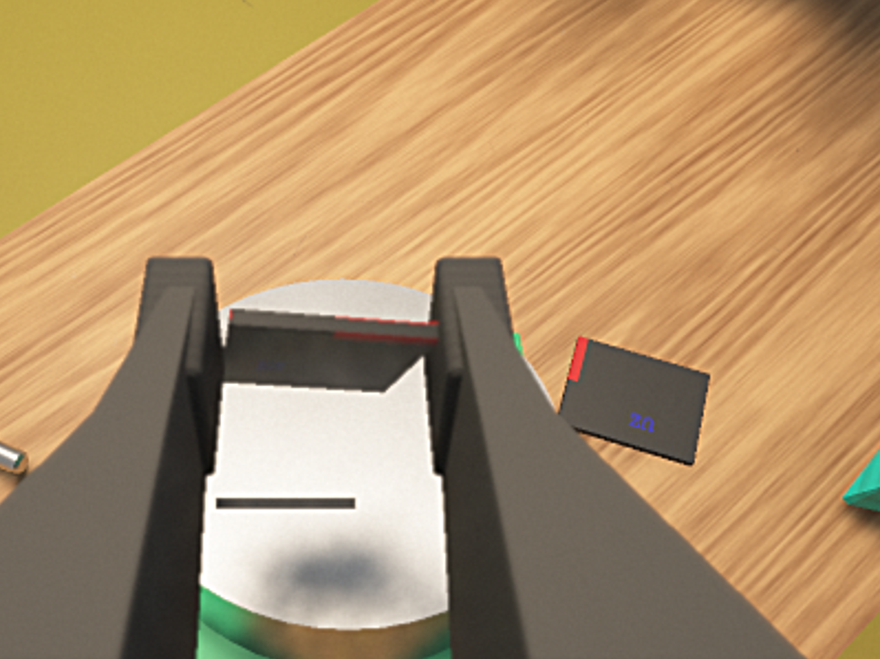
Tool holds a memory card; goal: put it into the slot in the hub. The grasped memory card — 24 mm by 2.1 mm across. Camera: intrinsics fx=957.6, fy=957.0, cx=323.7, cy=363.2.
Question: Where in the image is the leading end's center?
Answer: (302, 381)

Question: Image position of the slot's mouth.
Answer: (285, 502)

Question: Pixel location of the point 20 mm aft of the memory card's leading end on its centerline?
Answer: (322, 349)

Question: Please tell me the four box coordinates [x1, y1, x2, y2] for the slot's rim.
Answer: [214, 496, 356, 508]

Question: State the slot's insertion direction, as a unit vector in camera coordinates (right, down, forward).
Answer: [0.00, 0.66, 0.75]

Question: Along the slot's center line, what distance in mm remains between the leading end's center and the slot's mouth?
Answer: 34 mm

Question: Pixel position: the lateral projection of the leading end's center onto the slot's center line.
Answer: (278, 373)

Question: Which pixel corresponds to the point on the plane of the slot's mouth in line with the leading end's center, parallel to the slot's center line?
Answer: (306, 510)

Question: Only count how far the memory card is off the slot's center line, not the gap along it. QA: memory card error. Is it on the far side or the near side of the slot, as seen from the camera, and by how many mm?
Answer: Near side, 2 mm

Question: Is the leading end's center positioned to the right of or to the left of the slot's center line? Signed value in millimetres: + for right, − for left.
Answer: 4

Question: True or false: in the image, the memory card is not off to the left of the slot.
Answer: True

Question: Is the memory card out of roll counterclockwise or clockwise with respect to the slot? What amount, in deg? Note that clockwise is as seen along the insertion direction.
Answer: 0 degrees

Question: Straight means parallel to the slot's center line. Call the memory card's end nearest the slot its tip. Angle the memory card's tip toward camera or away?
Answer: toward

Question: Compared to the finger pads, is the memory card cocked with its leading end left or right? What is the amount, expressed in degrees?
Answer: 8 degrees left

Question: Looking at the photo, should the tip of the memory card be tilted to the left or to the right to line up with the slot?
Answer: To the right.

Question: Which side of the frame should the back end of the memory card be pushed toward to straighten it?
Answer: Left
